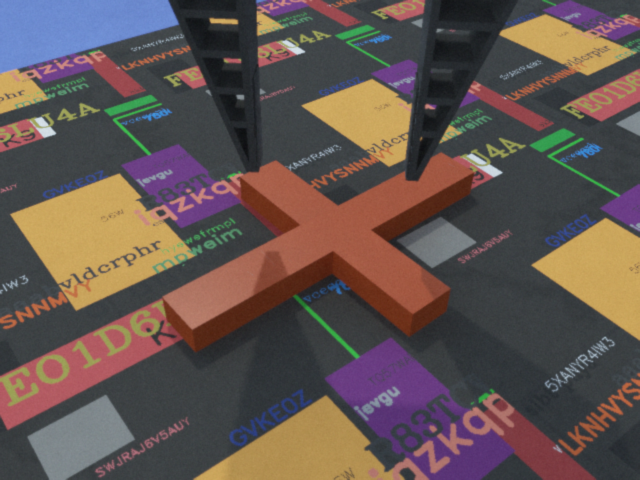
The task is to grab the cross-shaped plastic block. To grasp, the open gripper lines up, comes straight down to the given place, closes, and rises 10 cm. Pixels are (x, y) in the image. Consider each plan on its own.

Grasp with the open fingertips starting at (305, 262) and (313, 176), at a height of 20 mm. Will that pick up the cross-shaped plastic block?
No

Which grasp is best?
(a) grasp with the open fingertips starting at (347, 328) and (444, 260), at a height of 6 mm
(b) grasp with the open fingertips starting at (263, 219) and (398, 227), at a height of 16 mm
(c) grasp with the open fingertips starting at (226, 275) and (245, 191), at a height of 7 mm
(a)

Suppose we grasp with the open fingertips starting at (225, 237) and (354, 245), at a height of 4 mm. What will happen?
A finger hits the cross-shaped plastic block on the way in.

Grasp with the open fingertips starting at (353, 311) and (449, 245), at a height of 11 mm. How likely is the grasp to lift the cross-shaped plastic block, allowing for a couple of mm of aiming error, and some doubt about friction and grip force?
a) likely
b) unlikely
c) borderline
c
